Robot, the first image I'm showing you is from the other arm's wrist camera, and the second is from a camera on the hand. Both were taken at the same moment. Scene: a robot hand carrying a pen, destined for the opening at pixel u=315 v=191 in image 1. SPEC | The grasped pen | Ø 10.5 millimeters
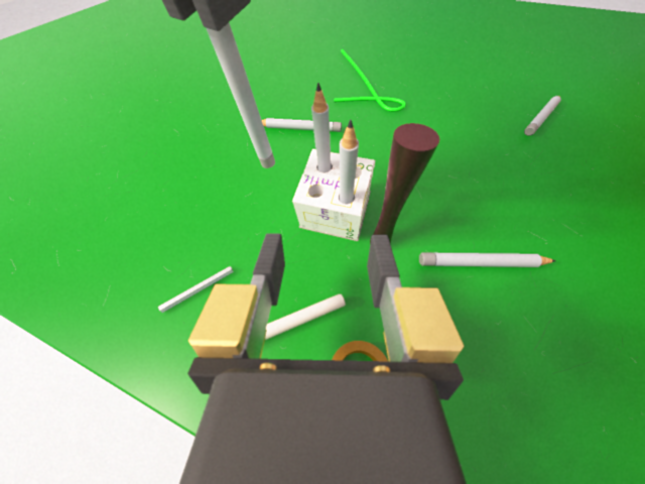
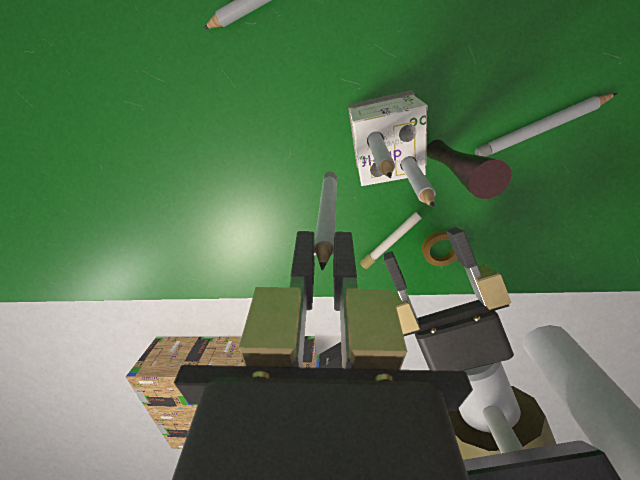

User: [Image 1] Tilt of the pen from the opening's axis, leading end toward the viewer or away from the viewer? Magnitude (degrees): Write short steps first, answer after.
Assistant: Leading end at [268, 163]
50 mm back along its center line: [245, 100]
If it were straight, that would be at [246, 102]
The difference has a component of 2.0 px away from the viewer
At about 1.18 px/mm, that's 2.0 / 1.18 = 1.7 mm
Its back end leans asin(1.7 / 50) = 2° that way, so its leading end points toward the viewer
So: 2 deg toward
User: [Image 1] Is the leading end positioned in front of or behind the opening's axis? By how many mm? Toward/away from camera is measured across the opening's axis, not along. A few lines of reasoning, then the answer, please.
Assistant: Image 1: leading end at [268, 163], opening at [315, 191]
Image 2: leading end at [330, 177], opening at [378, 169]
Let g be the gap along the axis, d the offset away from image 1's camera, and s the offset to the right in image 1
s ≈ -29.2 mm
In image 1 it looks 24.5 mm out along the axis: 0.58 g + 0.81 d + 0.11 s = 24.5
In image 2 it looks -7.7 mm out along the axis: 0.41 g - 0.86 d - 0.29 s = -7.7
Solving: g = 12.9 mm, d = 25.0 mm
So: 25.0 mm behind
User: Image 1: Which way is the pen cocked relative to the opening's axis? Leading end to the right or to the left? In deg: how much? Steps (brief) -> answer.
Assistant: Leading end at [268, 163]
50 mm back along its center line: [245, 100]
If it were straight, that would be at [246, 102]
The difference has a component of 0.2 px to the left
At about 1.78 px/mm, that's 0.2 / 1.78 = 0.1 mm
Its back end leans asin(0.1 / 50) = 0° that way
So: 0 deg
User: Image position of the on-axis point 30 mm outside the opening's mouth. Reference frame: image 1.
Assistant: [312, 163]
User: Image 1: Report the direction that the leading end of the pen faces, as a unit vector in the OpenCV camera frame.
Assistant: [0.07, 0.43, 0.90]
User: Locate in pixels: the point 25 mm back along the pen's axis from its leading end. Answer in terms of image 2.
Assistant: [329, 191]
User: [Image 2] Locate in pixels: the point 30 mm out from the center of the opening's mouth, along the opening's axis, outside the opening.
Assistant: [383, 186]
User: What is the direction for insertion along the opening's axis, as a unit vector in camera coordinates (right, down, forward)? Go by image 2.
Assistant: [0.04, -0.60, 0.80]
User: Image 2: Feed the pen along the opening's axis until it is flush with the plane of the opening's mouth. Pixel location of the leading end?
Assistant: [330, 170]
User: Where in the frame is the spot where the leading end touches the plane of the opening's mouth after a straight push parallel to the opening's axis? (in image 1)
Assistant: [272, 175]
